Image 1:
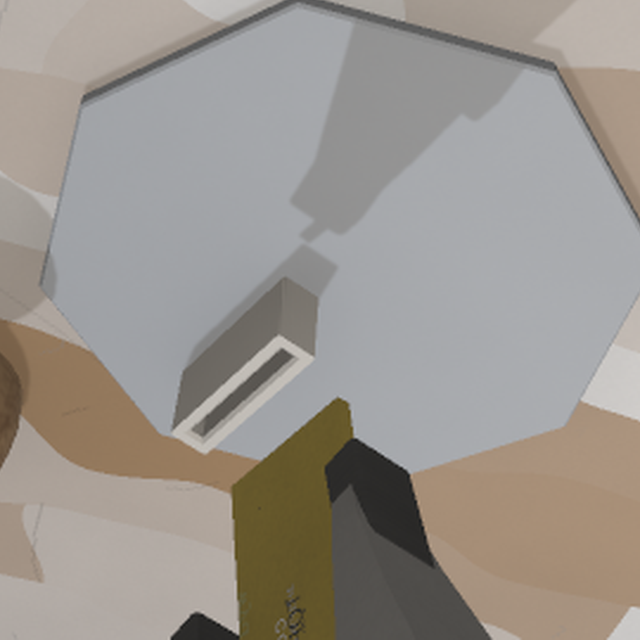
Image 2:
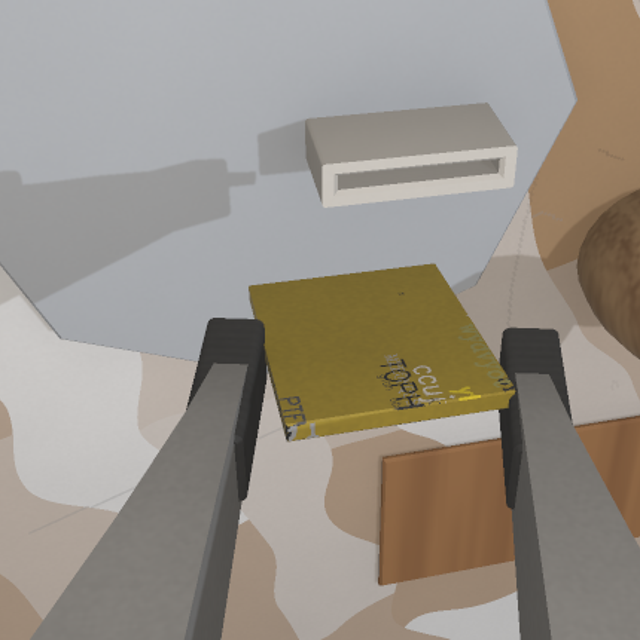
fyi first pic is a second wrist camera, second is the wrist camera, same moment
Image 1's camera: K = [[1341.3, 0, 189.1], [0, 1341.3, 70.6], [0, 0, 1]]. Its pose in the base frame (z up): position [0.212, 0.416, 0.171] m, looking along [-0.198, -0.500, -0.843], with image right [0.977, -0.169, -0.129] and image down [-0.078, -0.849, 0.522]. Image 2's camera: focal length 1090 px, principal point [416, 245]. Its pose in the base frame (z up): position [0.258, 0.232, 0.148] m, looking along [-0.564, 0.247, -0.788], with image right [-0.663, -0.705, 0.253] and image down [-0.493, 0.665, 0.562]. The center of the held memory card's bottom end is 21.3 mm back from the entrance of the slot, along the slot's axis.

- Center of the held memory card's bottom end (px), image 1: [288, 444]
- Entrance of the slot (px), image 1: [240, 397]
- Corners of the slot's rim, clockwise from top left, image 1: [189, 433], [281, 350], [294, 359], [202, 440]
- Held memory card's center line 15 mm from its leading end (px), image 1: [297, 540]
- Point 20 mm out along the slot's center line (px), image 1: [227, 496]
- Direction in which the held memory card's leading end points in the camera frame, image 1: [-0.03, -0.61, 0.79]
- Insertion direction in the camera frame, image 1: [0.13, -0.52, 0.84]
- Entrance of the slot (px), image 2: [421, 176]
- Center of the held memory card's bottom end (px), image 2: [343, 281]
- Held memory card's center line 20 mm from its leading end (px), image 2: [378, 358]
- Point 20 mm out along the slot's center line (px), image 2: [460, 254]
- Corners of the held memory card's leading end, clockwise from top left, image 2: [248, 285], [434, 262], [434, 277], [249, 300]
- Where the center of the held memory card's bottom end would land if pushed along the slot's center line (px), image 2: [313, 193]
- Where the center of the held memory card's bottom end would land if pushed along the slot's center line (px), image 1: [297, 338]

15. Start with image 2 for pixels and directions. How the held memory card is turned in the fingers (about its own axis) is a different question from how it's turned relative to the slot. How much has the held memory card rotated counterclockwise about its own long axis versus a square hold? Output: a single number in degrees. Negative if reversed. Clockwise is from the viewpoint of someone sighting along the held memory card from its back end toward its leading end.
3

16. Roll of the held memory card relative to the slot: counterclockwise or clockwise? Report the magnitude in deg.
0°

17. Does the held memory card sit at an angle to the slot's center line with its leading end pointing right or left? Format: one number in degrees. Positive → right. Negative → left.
-3

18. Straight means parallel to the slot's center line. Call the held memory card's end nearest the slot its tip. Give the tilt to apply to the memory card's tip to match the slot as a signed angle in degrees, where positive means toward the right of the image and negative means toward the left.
+3°

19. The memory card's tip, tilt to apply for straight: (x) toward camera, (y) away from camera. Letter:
x

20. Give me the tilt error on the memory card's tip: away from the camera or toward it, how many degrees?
Away from the camera, 10°

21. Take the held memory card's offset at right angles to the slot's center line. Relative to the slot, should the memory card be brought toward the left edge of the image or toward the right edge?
It should be brought toward the right edge.

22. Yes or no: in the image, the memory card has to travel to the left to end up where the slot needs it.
No

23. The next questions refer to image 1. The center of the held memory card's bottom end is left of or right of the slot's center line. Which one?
Right
